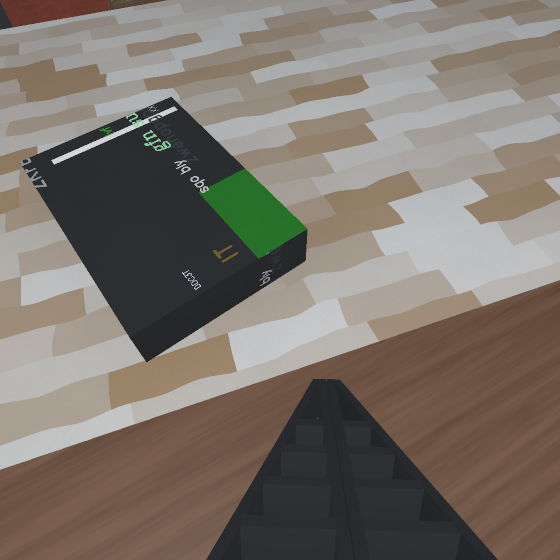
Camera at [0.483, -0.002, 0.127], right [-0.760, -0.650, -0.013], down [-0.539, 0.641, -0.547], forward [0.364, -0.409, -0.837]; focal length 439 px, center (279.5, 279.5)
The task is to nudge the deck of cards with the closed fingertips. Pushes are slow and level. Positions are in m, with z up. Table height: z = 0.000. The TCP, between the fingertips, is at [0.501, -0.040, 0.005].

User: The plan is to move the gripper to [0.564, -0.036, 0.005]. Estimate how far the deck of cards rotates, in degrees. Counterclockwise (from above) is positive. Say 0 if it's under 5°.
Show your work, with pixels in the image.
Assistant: The push goes from [325, 395] to [165, 282].
In the image, it goes mostly left.
The center of mass is at [160, 210]. Projected to the push's height, it's at [162, 217].
The push's line passes below the center of mass.
Pushing left, below the center of mass, turns it clockwise.
Answer: -12

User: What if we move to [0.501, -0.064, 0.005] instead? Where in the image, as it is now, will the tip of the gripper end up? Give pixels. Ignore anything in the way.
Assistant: [373, 336]

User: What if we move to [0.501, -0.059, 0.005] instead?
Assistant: [363, 348]
